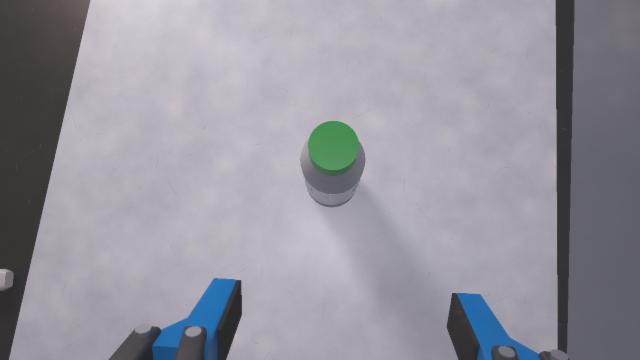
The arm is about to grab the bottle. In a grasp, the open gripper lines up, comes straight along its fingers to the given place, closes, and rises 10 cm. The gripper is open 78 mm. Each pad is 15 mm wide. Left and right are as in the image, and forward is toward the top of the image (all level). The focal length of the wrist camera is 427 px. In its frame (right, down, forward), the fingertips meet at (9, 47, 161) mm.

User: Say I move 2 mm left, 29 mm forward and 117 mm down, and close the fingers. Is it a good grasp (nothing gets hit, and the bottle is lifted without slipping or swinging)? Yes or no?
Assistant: No
